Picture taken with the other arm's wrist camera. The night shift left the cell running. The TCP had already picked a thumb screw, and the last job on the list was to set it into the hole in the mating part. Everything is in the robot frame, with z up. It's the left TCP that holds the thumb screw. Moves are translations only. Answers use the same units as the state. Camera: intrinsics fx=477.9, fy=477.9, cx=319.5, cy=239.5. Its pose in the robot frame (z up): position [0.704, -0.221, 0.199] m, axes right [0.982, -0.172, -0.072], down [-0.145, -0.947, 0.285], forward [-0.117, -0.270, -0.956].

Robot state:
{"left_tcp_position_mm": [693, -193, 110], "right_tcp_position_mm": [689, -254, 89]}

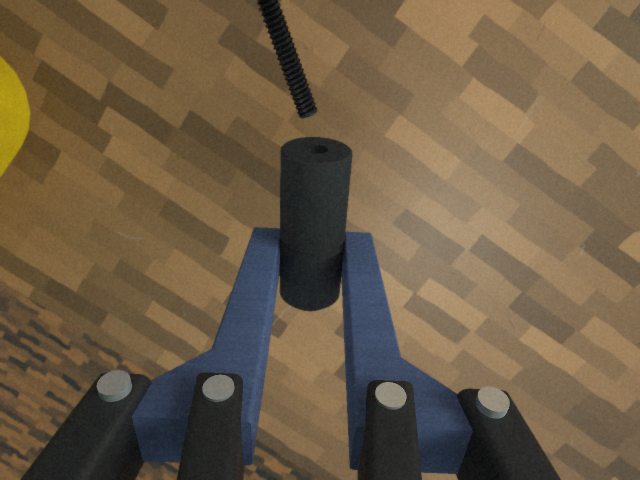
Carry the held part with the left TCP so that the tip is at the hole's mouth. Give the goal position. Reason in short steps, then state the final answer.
Now at [693, -193, 110]
Move by [0, -7, -5]
x: 693 + 0 = 693
y: -193 - 7 = -200
z: 110 - 5 = 105
=> [693, -200, 105]
